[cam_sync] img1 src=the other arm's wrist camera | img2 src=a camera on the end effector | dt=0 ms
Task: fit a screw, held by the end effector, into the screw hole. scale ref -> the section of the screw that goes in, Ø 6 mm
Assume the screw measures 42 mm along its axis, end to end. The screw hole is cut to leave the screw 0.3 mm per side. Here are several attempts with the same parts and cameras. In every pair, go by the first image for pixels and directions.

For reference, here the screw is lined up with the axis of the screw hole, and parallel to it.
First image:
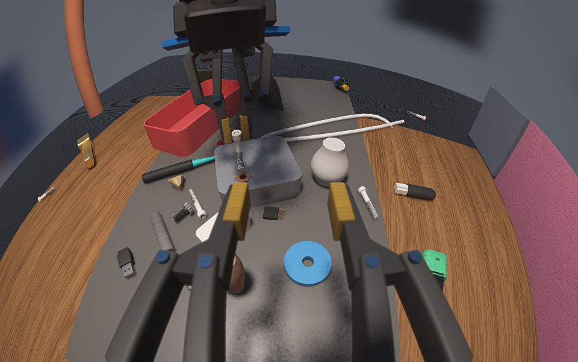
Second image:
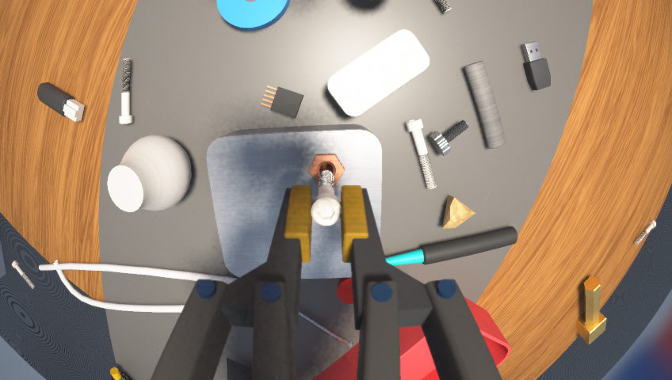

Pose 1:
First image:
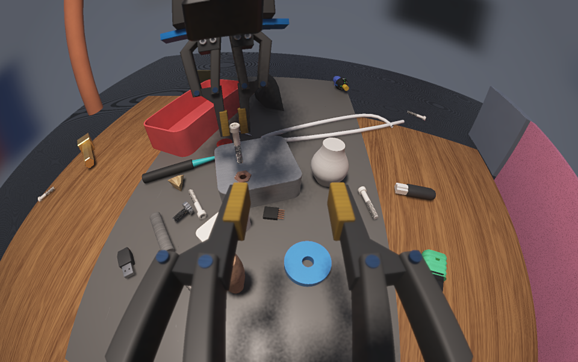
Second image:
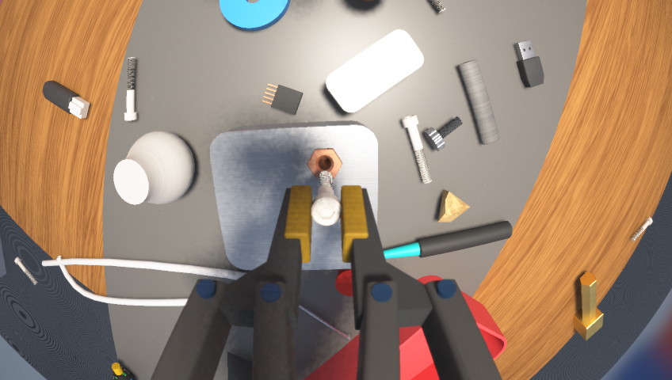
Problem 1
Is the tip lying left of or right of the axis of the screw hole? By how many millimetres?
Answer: 0.2 mm left

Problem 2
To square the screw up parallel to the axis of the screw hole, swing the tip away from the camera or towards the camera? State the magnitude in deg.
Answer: 1° towards
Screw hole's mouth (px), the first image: (242, 175)
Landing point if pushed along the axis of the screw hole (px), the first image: (242, 174)

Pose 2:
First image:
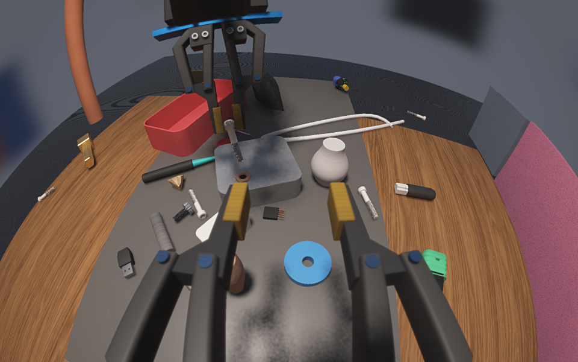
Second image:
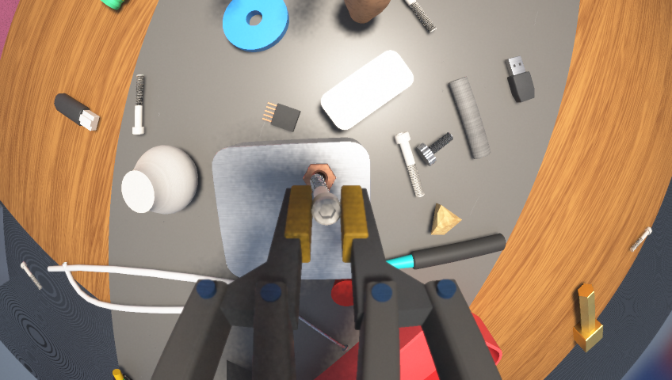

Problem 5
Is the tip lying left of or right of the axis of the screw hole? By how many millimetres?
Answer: 0.0 mm
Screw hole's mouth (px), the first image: (242, 175)
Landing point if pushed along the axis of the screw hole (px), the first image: (243, 179)

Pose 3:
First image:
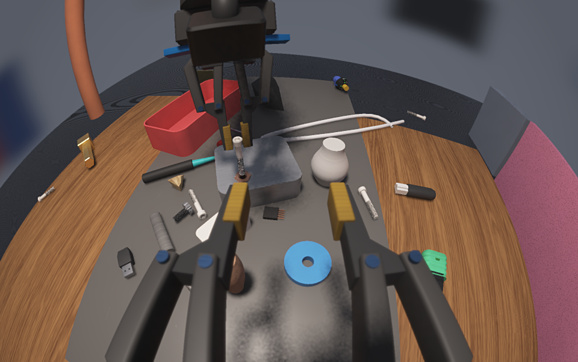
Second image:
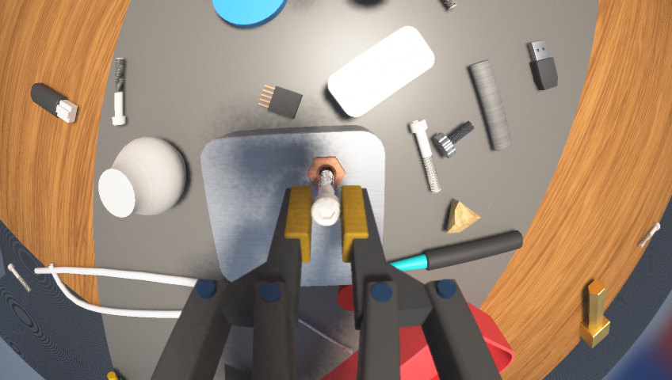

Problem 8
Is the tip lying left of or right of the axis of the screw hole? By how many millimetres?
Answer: 0.0 mm

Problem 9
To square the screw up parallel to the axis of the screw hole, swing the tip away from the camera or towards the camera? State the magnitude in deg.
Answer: 0°
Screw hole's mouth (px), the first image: (242, 175)
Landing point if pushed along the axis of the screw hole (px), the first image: (242, 175)

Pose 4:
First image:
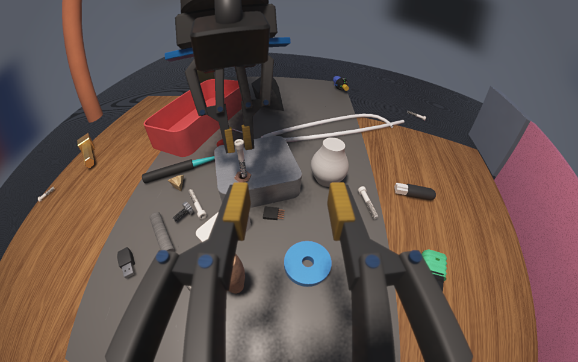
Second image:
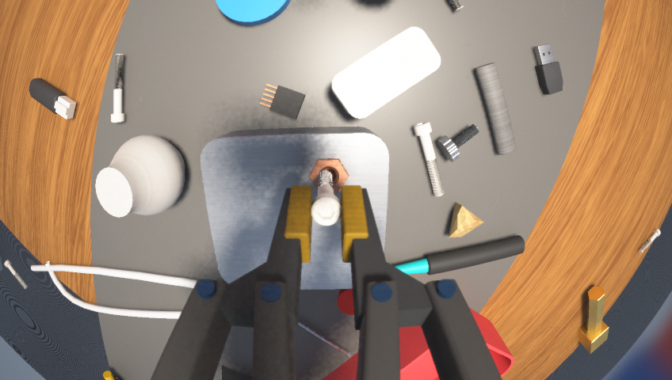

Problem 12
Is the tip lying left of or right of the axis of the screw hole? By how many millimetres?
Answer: 1.6 mm right

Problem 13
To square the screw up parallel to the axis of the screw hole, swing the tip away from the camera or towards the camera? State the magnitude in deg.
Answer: 0°
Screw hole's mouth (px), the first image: (242, 175)
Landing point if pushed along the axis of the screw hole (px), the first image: (244, 175)
